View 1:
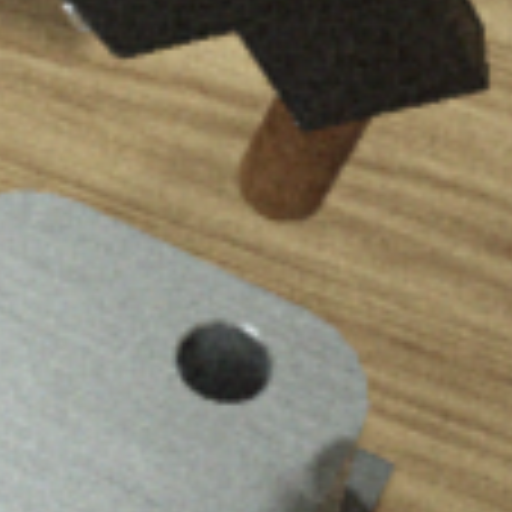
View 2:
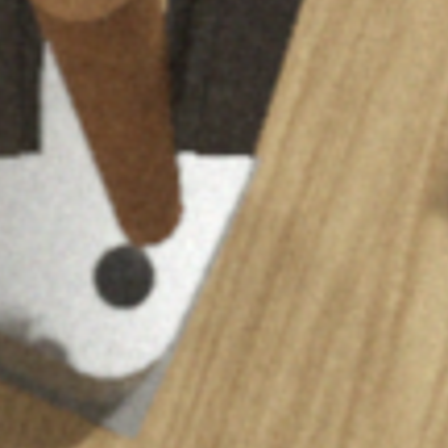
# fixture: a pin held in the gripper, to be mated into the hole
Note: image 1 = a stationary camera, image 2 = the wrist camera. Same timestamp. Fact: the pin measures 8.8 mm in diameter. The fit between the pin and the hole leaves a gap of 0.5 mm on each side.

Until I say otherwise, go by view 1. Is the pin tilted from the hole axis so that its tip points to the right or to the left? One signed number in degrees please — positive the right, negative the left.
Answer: -8
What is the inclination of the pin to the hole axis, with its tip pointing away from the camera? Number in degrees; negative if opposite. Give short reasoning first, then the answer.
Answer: If it were straight, the pin would be seen about 39° from end-on
It's seen about 30° from end-on
Its tail end leans 39 - 30 = 9° nearer to the camera, so its tip points further from the camera
Answer: 9
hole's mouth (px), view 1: (224, 361)
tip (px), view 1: (281, 181)
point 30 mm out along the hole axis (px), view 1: (263, 181)
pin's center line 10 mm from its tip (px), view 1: (308, 134)
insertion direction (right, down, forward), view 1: [-0.06, 0.71, 0.70]
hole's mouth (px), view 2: (124, 277)
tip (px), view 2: (150, 210)
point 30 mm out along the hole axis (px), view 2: (148, 196)
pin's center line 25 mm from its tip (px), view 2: (133, 141)
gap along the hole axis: 30.0 mm
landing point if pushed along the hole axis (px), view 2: (125, 289)
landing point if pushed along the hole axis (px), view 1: (241, 361)
